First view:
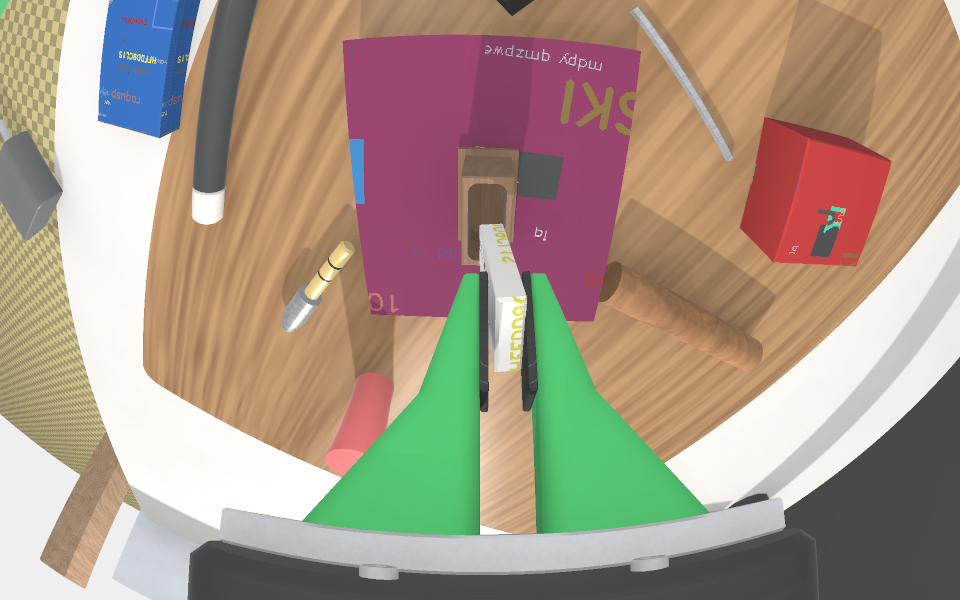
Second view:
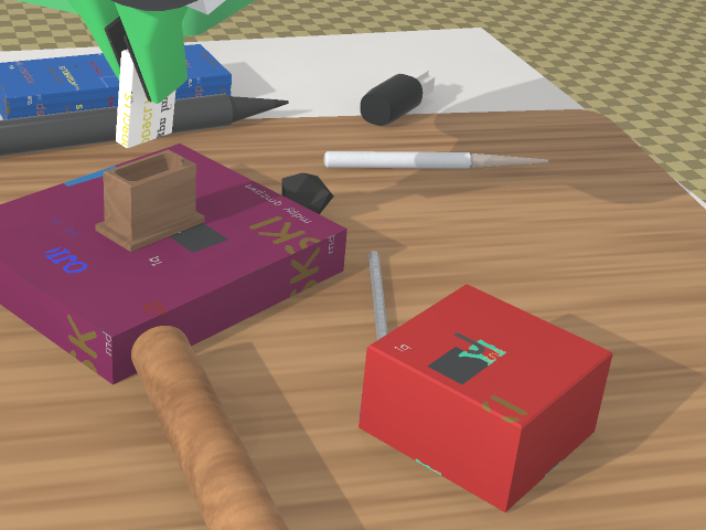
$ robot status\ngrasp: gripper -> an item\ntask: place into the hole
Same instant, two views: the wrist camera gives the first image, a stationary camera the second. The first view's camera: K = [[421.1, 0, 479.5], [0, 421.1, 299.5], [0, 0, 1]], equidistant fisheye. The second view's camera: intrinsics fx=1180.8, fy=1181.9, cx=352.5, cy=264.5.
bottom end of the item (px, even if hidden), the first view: (490, 256)
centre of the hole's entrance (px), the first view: (486, 223)
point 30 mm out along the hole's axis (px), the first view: (485, 290)
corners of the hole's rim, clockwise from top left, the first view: (468, 183), (507, 184), (503, 261), (467, 260)
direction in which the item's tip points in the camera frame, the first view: [-0.10, -0.58, 0.81]
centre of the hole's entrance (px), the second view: (150, 167)
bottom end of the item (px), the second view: (143, 138)
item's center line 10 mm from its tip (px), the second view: (146, 108)
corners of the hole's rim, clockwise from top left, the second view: (111, 171), (167, 152), (188, 162), (131, 182)
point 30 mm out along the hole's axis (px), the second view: (149, 74)
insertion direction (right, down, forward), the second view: [-0.08, 0.86, 0.51]
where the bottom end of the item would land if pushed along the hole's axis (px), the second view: (144, 171)
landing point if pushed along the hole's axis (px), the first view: (490, 235)

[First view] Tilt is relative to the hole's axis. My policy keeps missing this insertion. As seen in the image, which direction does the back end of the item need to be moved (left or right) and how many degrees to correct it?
Left, 6.8 degrees

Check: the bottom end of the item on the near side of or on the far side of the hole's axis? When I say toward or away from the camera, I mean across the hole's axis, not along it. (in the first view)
far side

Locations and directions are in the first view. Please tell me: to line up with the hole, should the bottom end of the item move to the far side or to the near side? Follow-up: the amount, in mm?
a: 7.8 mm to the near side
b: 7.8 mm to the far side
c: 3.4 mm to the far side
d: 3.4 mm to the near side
d

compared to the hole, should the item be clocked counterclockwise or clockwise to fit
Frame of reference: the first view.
clockwise

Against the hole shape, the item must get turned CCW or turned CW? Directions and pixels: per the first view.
CW

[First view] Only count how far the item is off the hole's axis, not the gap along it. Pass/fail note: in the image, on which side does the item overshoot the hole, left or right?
Right

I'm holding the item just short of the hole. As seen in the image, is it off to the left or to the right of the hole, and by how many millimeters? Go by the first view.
To the right, 1.1 mm

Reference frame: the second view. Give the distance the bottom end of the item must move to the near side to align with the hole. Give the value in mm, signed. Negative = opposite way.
-3.0

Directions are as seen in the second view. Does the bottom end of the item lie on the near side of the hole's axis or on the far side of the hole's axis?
near side
